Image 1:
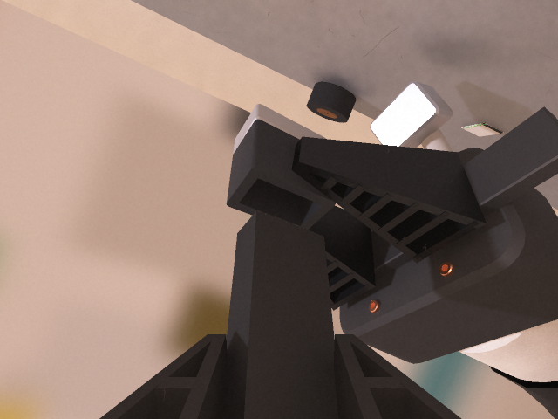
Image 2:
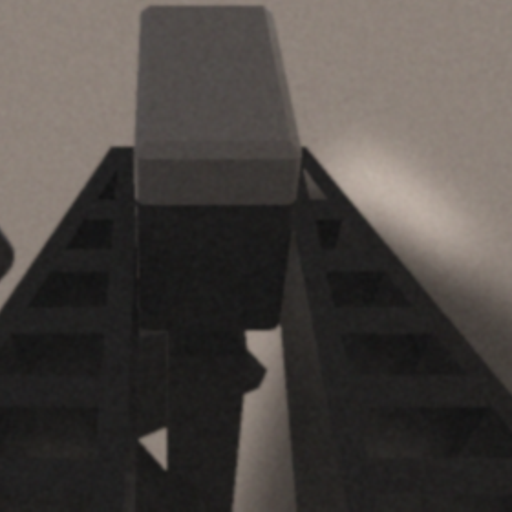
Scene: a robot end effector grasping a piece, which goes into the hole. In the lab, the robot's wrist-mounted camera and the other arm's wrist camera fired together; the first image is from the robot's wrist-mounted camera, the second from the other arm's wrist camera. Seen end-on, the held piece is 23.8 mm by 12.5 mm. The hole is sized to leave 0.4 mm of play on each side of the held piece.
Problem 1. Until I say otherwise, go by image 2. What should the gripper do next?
It's lined up and straight, so push it straight in.

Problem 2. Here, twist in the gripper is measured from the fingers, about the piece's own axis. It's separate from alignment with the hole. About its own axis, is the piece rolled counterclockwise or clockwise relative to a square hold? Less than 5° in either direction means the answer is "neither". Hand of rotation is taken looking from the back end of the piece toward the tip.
Clockwise

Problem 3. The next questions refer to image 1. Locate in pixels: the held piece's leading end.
(280, 231)

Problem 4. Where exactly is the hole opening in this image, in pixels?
(281, 204)

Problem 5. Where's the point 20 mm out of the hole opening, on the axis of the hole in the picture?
(281, 255)

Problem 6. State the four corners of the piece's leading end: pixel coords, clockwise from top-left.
(258, 211), (318, 234), (300, 249), (242, 229)

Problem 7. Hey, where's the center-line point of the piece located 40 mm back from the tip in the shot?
(281, 368)

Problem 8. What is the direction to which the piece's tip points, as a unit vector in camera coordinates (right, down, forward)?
[0.00, -0.77, 0.64]

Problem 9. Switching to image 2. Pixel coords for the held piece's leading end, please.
(204, 283)

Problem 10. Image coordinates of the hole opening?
(204, 238)

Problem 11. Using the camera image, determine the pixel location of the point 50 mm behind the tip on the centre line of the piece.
(197, 439)

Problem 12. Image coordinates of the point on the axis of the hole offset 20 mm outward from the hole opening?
(201, 315)

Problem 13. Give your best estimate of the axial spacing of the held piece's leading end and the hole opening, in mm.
11 mm

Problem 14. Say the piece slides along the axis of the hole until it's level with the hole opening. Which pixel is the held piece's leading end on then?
(206, 238)

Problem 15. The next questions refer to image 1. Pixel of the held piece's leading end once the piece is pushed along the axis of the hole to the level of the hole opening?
(280, 204)
